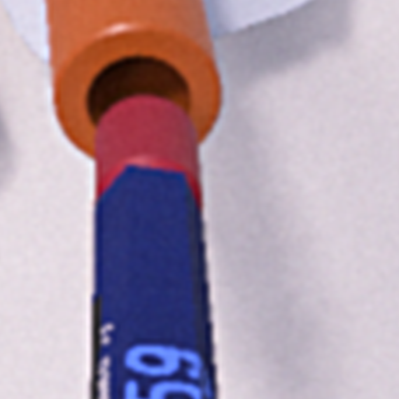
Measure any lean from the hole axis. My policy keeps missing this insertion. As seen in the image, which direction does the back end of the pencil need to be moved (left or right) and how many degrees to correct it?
Right, 3.2 degrees

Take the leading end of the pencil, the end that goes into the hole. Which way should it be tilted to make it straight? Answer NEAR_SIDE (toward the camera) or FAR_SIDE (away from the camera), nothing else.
NEAR_SIDE

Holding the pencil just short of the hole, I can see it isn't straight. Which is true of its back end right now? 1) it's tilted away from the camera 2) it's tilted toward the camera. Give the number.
2
